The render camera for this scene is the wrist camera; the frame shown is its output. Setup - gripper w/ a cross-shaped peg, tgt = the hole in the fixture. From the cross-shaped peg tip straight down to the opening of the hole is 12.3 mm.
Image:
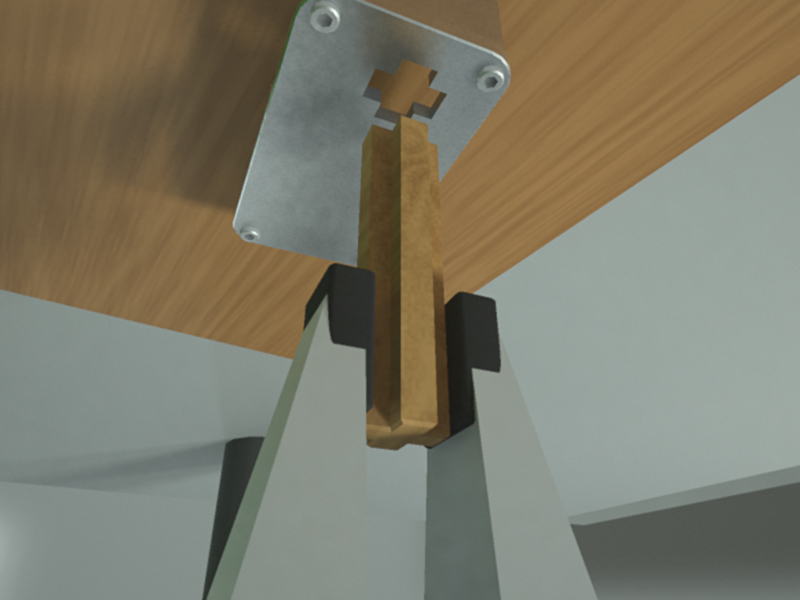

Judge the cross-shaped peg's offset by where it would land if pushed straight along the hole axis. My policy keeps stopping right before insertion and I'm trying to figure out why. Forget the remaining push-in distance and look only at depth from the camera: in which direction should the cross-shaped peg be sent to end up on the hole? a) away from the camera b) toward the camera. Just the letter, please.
b

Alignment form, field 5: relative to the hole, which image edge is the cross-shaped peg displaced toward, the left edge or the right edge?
Left edge

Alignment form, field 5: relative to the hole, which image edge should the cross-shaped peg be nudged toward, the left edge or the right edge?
Right edge

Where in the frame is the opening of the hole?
(404,95)

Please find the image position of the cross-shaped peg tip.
(399,142)

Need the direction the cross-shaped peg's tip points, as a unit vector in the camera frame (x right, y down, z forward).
[0.00, -0.87, 0.50]

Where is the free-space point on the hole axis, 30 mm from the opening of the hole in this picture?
(405,199)

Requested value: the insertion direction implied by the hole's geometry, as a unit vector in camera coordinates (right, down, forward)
[0.00, -0.87, 0.50]

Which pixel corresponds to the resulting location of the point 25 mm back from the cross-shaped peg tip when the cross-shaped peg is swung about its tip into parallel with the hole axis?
(399,236)

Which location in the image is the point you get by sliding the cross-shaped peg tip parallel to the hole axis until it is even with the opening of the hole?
(399,102)

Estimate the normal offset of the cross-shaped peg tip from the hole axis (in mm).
2.3
